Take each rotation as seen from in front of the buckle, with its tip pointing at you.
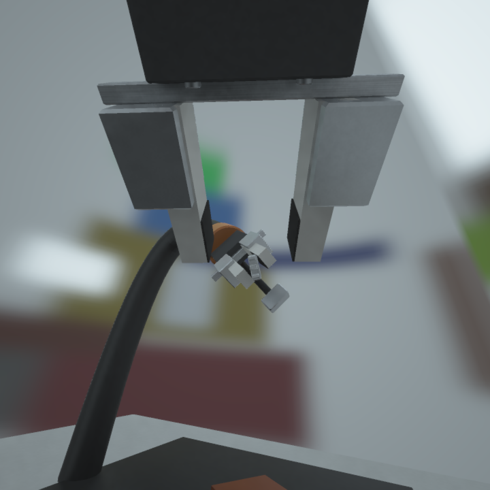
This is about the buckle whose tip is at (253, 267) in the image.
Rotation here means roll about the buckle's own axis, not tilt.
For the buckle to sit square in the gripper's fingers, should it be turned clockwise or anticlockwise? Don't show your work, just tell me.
anticlockwise
